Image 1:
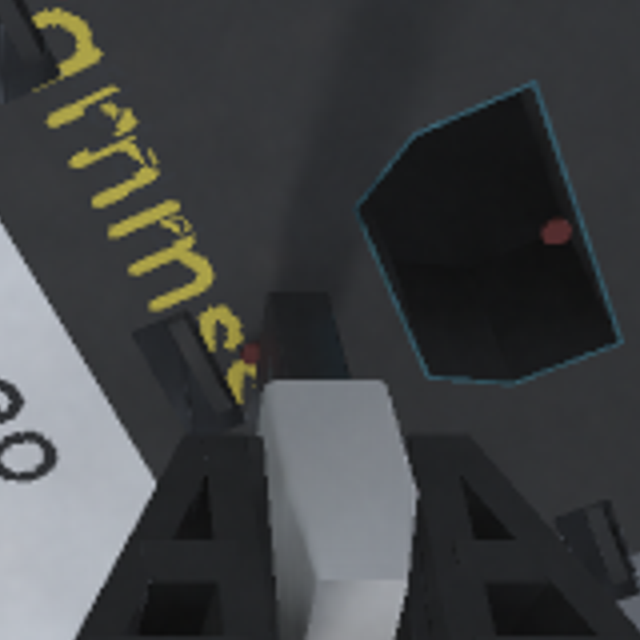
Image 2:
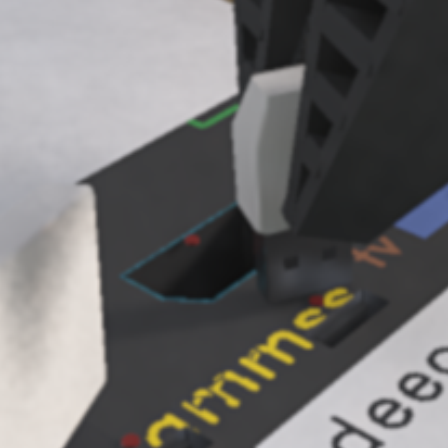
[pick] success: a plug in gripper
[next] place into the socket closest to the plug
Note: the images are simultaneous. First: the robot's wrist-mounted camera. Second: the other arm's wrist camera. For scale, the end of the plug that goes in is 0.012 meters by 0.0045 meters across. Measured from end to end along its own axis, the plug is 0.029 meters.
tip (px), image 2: (304, 285)
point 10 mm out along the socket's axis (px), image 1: (204, 462)
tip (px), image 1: (286, 356)
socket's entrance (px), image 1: (190, 378)
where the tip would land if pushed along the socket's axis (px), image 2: (305, 294)

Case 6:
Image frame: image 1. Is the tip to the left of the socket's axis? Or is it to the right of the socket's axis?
right

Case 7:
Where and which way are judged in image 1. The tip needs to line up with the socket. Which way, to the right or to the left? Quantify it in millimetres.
left, 7.3 mm

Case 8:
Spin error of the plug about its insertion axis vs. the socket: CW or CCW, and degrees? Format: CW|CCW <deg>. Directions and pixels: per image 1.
CW 28

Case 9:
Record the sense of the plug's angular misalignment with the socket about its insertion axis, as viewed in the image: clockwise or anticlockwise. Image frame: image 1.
clockwise
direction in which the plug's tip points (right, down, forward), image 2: [0.05, 0.76, 0.64]
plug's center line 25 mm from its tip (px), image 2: (300, 111)
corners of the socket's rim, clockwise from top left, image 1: (130, 332), (188, 308), (248, 422), (193, 444)

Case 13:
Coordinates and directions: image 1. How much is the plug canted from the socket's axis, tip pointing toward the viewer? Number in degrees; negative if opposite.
0
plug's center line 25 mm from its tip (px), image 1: (340, 589)
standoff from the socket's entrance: 1.6 mm
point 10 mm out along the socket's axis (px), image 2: (348, 253)

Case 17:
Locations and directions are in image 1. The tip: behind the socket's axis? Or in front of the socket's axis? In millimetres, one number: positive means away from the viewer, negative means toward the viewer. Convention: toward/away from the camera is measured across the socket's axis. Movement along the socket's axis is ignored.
-1.4
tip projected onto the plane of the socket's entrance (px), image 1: (284, 344)
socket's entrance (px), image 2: (348, 317)

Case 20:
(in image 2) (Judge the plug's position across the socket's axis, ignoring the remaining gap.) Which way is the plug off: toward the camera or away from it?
Away from the camera, 5.0 mm.

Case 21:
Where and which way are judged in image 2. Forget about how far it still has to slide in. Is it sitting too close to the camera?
No
